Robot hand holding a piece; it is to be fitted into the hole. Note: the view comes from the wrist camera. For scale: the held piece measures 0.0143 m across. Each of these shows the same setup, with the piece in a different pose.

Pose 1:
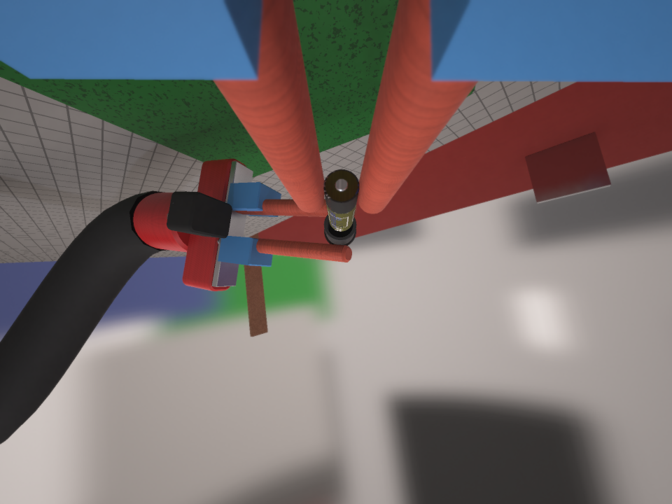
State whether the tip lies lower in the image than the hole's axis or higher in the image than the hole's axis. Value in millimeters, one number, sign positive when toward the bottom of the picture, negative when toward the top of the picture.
-0.4
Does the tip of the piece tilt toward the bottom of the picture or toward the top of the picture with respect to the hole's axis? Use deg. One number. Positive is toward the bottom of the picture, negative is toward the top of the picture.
2.2
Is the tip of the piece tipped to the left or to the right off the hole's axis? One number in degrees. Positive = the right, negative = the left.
0.1
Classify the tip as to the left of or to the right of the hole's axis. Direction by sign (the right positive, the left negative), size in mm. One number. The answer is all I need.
0.6

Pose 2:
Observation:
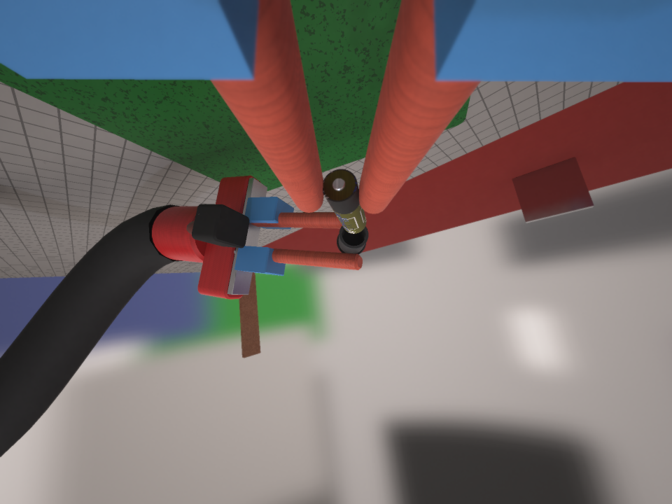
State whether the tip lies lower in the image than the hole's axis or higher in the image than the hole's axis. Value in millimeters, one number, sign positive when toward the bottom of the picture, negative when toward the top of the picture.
-0.1
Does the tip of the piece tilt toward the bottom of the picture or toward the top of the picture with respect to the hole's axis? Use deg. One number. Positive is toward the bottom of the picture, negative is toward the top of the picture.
0.1
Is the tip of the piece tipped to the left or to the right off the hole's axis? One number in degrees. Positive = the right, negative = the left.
11.7
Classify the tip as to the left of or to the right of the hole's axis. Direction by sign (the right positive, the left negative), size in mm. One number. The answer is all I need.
-2.0

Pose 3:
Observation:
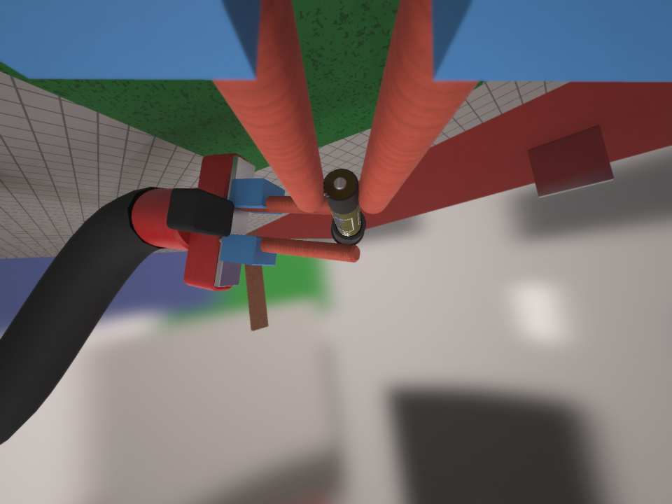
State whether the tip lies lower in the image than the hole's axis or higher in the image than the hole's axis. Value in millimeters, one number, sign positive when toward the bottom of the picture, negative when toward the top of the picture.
1.7
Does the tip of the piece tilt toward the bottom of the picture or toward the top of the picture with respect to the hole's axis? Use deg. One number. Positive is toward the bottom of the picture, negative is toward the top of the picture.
7.9
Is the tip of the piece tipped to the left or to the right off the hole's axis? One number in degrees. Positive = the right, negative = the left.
6.0
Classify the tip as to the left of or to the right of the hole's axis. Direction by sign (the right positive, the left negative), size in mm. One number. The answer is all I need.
-0.3
